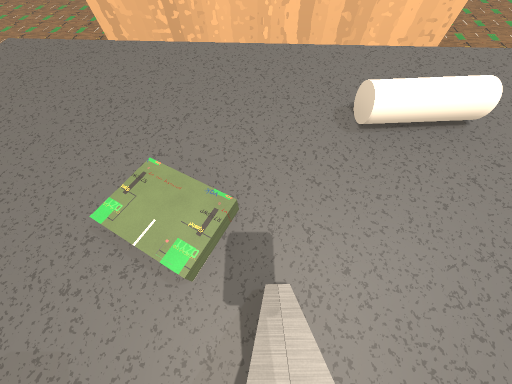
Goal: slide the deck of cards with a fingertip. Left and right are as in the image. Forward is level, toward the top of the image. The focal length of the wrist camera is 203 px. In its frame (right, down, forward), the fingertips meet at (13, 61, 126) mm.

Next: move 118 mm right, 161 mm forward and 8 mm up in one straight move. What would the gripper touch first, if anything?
The plastic rod
